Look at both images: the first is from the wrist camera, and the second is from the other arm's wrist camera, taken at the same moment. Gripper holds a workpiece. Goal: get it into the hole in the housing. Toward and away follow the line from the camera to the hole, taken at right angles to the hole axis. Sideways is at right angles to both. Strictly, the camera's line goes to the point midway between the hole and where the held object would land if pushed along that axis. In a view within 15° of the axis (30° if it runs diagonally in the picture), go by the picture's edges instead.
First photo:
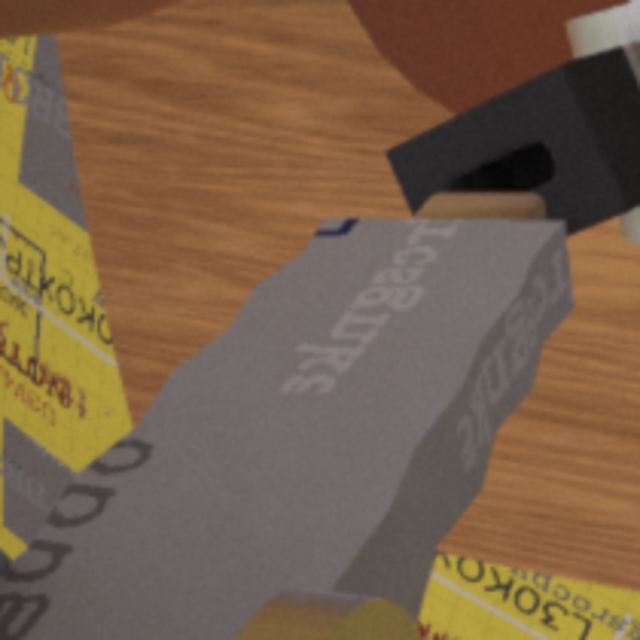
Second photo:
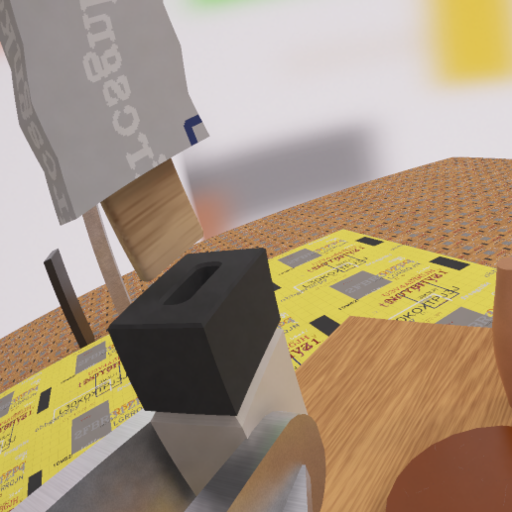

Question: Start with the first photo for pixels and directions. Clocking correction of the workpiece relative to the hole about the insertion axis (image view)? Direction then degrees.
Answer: CCW 24 deg
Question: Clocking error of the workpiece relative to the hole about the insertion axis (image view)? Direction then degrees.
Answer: CW 24 deg
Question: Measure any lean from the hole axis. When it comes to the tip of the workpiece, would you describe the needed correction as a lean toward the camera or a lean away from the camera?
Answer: Toward
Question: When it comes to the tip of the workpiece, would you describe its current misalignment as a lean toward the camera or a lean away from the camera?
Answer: Away
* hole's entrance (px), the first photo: (498, 181)
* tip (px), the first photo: (488, 208)
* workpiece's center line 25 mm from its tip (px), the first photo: (396, 329)
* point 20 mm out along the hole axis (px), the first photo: (384, 233)
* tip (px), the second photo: (173, 257)
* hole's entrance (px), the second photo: (191, 281)
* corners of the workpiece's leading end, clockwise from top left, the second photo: (141, 281), (194, 236), (205, 234), (150, 281)
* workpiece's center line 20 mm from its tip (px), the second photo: (114, 123)
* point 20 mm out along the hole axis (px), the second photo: (164, 136)
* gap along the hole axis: 3.8 mm
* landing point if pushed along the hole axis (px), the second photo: (180, 282)
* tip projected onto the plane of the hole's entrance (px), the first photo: (507, 199)
